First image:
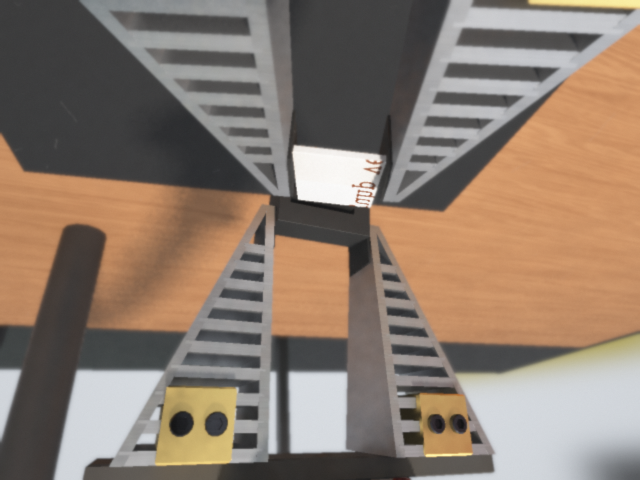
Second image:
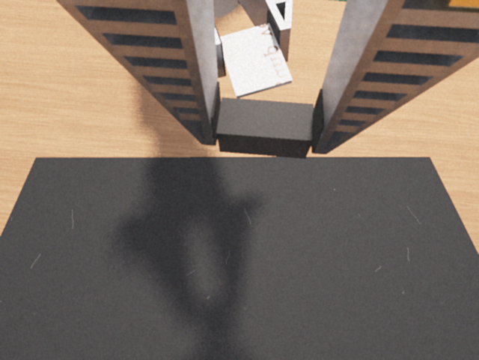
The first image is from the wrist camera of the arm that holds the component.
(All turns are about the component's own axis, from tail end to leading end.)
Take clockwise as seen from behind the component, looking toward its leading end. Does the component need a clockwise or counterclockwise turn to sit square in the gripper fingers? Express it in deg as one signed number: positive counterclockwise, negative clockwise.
+4

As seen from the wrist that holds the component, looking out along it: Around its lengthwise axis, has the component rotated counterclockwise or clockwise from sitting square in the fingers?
clockwise

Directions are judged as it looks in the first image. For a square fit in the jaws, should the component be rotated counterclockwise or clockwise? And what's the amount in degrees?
4 degrees counterclockwise

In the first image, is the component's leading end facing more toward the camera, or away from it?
away

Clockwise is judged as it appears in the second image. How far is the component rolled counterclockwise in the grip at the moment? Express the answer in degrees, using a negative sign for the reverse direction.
+4
